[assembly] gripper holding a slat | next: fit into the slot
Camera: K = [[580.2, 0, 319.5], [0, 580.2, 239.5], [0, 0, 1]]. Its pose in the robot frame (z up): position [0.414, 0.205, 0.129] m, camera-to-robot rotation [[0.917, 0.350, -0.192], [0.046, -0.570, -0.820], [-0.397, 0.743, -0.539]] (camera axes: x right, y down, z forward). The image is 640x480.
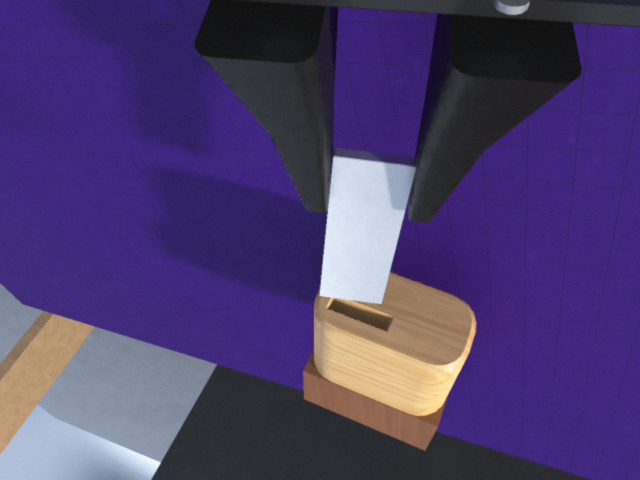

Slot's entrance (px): [359, 312]
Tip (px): [350, 295]
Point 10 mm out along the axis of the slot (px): [362, 296]
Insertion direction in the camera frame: [-0.01, 0.58, 0.81]
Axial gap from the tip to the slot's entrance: 15.6 mm
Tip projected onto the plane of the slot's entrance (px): [348, 320]
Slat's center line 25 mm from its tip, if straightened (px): [356, 247]
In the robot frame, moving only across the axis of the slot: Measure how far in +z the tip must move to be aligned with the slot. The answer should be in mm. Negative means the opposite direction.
-4.3
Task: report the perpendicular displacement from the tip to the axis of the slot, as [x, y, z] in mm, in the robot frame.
[2.3, 0.1, -4.3]
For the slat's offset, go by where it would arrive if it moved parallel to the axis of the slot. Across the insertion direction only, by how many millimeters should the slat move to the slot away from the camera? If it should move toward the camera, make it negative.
+3.5 mm
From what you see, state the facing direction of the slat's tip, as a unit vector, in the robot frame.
[0.02, -1.00, 0.07]
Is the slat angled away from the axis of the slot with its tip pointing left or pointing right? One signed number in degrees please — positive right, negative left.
-2
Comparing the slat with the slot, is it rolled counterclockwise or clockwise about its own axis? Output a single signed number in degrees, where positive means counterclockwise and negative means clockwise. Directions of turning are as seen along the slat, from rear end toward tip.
+16
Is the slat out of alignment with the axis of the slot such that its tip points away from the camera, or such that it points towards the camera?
Towards
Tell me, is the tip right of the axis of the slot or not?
No
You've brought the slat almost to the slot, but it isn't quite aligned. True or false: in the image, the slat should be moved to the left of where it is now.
False
